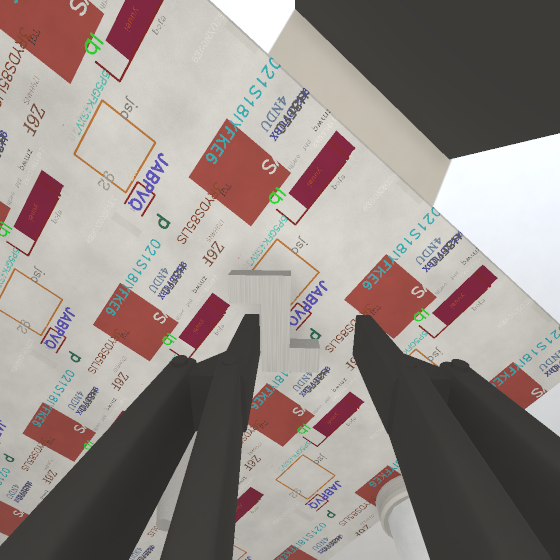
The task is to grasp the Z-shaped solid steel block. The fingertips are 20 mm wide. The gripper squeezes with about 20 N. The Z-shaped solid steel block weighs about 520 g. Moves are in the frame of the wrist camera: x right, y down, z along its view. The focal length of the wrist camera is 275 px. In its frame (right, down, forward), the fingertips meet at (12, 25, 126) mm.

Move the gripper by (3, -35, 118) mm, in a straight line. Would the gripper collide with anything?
Yes

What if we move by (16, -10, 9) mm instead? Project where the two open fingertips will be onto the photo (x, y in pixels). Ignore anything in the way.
(294, 311) and (383, 312)

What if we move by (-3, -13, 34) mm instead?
(259, 301) and (332, 302)

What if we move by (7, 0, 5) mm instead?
(276, 332) and (366, 333)

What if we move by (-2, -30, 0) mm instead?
(254, 268) and (348, 269)

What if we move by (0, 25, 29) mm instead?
(263, 369) and (340, 370)

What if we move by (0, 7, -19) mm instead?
(256, 362) and (367, 363)

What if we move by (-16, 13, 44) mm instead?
(239, 340) and (309, 341)

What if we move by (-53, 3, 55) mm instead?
(186, 322) and (251, 322)
